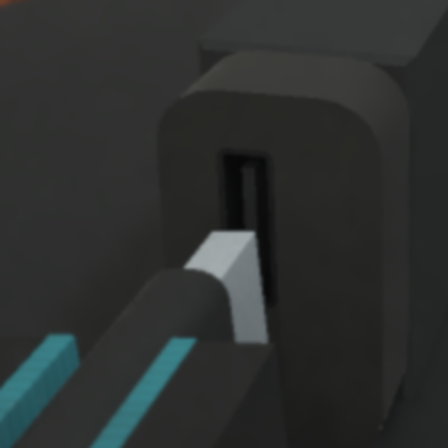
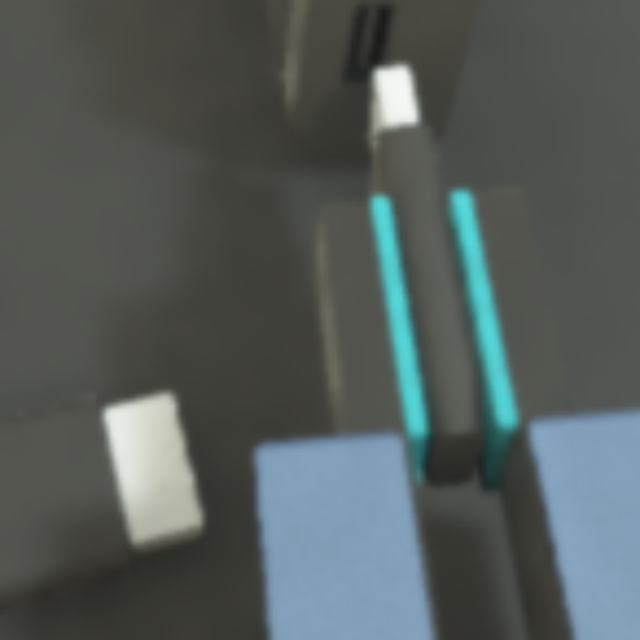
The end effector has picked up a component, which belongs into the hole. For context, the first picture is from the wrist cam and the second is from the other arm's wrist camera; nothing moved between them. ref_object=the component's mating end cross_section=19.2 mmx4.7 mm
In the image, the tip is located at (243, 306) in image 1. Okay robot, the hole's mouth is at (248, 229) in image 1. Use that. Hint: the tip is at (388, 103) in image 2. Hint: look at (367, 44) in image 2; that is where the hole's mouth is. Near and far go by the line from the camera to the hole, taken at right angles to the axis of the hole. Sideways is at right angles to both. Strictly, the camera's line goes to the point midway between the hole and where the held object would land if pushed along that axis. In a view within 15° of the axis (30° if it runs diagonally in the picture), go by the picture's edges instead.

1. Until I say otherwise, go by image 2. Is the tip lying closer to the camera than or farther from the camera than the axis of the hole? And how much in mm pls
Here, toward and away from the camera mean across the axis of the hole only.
5.1 mm farther
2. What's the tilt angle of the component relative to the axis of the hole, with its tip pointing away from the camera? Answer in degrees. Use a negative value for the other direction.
0
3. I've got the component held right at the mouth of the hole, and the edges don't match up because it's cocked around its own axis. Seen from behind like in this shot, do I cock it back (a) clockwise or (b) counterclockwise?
a
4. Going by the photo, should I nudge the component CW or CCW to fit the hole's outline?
Nudge it 4° CW.
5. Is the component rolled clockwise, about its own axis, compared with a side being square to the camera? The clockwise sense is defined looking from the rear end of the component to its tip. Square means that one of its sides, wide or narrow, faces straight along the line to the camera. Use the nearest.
yes
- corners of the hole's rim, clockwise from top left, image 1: (222, 152), (267, 156), (272, 303), (230, 299)
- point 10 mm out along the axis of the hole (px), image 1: (210, 280)
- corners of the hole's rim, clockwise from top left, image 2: (357, 5), (392, 4), (377, 79), (345, 81)
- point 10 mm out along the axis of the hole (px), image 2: (377, 100)
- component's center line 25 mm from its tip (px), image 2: (416, 258)
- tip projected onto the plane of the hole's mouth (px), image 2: (380, 60)
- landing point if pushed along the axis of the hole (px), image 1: (270, 265)
